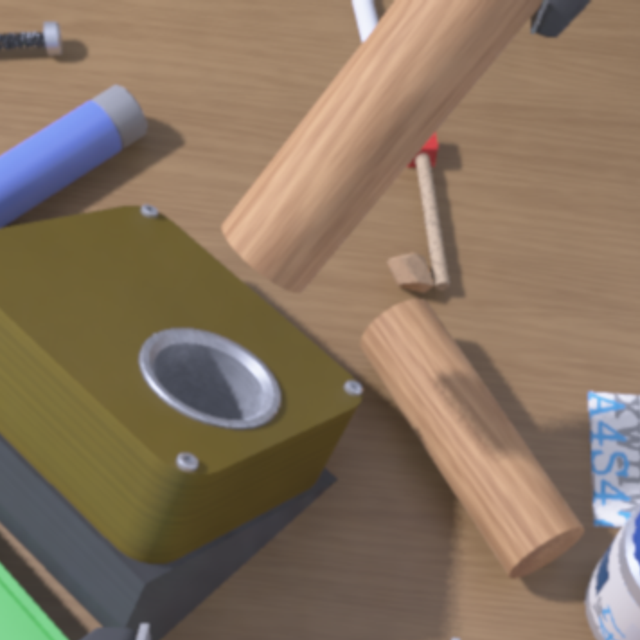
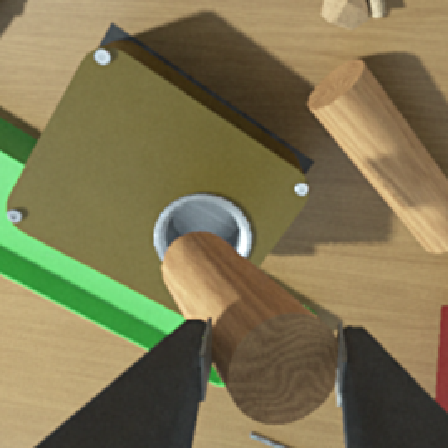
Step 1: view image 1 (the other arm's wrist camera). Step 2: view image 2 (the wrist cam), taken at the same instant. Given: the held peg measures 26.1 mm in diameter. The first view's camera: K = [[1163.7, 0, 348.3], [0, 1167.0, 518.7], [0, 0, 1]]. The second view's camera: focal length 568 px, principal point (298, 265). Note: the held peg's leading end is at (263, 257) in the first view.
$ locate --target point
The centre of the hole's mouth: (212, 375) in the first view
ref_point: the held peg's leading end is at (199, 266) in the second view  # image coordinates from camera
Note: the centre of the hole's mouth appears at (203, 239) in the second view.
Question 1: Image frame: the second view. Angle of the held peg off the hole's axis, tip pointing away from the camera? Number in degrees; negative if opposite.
12.2
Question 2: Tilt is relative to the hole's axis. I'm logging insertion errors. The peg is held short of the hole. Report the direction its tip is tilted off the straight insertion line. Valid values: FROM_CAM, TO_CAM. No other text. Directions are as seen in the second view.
FROM_CAM
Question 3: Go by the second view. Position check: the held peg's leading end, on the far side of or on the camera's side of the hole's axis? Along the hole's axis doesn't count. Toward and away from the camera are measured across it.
Camera's side
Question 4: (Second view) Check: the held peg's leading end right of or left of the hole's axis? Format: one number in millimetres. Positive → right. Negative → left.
-0.5
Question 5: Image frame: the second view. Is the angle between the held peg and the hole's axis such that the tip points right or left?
Left
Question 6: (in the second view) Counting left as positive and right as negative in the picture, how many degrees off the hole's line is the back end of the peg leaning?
-13.6°
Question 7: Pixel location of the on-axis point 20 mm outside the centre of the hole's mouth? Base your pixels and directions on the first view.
(238, 316)
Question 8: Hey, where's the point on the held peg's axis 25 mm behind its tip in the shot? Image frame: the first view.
(325, 180)
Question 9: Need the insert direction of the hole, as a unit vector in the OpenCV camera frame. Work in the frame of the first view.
[-0.41, 0.68, 0.61]
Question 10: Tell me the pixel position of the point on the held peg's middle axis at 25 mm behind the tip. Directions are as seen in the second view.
(216, 286)
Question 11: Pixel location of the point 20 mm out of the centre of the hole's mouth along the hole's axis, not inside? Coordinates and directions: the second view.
(201, 260)
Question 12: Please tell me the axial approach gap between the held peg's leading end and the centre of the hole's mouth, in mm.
36.1
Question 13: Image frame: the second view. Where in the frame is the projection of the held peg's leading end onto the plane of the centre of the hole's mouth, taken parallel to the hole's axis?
(203, 229)
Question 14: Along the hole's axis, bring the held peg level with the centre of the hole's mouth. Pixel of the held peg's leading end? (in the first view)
(215, 365)
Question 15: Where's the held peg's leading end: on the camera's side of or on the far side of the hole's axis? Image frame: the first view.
Far side
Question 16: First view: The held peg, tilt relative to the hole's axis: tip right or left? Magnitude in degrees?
14.3° left
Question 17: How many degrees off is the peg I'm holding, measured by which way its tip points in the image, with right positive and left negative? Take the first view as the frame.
-14.3°
